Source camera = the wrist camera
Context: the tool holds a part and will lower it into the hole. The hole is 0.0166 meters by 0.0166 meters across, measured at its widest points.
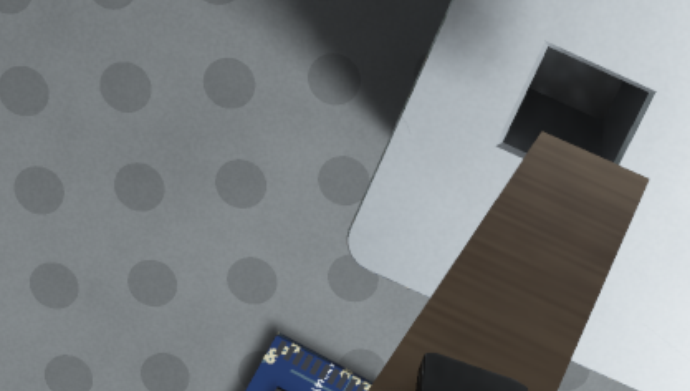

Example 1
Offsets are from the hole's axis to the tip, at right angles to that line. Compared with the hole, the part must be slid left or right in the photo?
Left

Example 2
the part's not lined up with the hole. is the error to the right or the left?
to the right

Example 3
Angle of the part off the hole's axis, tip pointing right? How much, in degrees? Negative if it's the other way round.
10

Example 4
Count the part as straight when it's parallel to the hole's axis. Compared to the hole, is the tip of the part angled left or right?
Right.

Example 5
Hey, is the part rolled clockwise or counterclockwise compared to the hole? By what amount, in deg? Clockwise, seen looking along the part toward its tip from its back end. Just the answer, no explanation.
4° counterclockwise

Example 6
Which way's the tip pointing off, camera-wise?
Toward the camera.

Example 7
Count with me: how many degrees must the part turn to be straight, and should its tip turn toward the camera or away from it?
4 degrees, away from the camera.

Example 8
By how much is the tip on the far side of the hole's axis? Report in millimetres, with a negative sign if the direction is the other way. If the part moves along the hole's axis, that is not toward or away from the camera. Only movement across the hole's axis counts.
3.3

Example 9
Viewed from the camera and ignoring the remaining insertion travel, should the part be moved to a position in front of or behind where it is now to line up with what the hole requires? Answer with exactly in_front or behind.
in_front

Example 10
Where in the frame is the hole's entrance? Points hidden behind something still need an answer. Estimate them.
[574, 119]

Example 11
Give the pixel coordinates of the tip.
[575, 202]

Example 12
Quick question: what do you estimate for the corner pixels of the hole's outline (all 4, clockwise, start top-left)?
[547, 47], [649, 93], [601, 188], [502, 143]

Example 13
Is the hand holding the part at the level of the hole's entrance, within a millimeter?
No

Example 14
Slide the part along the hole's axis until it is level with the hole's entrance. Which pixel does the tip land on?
[580, 140]
